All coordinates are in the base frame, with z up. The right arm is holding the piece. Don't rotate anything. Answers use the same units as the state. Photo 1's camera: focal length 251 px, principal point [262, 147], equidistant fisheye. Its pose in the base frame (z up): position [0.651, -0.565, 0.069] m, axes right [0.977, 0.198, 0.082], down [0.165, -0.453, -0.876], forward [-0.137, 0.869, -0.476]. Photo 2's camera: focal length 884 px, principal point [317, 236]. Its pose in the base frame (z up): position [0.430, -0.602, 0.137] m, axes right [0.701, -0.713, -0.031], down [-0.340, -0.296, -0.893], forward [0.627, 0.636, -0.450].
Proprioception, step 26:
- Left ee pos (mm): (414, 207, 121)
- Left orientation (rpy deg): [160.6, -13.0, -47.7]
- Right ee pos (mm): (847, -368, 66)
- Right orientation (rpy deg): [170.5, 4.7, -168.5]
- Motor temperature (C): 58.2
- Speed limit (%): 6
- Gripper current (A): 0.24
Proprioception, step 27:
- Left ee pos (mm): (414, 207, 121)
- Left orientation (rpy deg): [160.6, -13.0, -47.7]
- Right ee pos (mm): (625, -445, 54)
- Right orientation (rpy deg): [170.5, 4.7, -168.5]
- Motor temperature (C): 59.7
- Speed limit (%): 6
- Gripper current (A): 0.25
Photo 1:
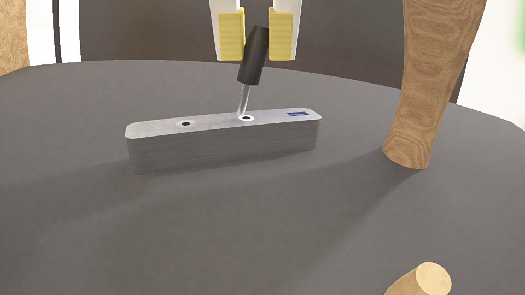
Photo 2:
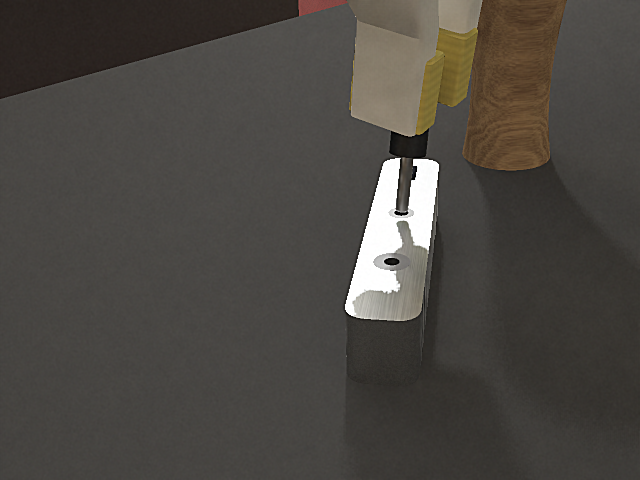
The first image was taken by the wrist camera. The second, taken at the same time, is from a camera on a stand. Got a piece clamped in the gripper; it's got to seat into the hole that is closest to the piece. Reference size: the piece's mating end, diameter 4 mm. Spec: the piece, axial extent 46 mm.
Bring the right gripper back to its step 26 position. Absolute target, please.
(847, -368, 66)
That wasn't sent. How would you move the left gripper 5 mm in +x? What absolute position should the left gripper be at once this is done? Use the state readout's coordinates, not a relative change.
(419, 207, 121)
